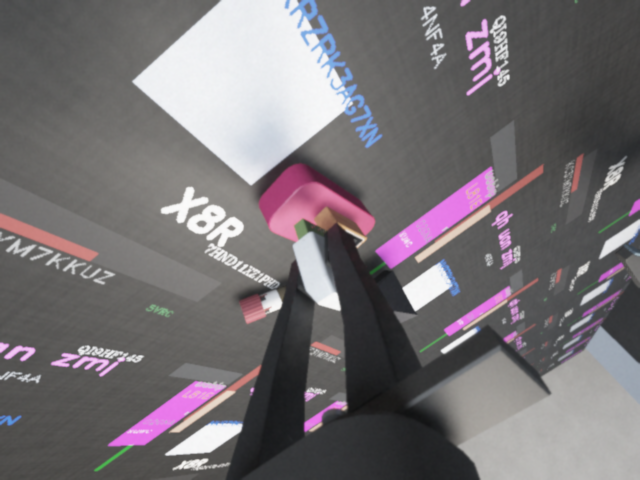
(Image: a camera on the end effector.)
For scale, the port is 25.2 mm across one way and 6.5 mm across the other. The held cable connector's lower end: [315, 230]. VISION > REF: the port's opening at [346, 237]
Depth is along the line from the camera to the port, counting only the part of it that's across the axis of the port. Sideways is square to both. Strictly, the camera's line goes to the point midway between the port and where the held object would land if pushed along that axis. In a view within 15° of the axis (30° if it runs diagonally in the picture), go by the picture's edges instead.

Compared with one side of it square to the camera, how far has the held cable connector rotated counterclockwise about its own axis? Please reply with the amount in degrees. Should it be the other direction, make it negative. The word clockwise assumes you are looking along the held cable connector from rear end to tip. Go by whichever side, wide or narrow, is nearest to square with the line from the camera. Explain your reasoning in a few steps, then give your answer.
Across its tip, its midline runs from [311, 234] to [320, 226]
Square to the camera, that would run from [309, 232] to [322, 228]
So it's rolled about 29° counterclockwise
Answer: 29
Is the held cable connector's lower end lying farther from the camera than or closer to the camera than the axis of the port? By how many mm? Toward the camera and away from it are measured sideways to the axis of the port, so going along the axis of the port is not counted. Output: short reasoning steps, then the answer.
Tip at [315, 230], port at [346, 237]
Gap along the axis ≈ 3.9 mm
Pushed straight in, it lands at [312, 224]
Its miss has a component of 29.1 px closer to the camera
Scale that way ≈ 1.2 px/mm
Offset = 29.1 / 1.2 = 24.3 mm
Answer: Closer, 24.3 mm
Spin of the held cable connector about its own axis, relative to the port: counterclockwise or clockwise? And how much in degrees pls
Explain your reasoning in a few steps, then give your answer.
Across its tip, its midline runs from [311, 234] to [320, 226]
Matched to the port, that would run from [310, 234] to [320, 226]
So it's rolled about 0°
Answer: 0°
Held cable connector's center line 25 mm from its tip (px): [331, 276]
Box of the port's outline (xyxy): [327, 226, 363, 247]
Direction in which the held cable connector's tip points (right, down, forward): [-0.28, -0.78, 0.56]
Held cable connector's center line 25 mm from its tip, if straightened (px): [340, 271]
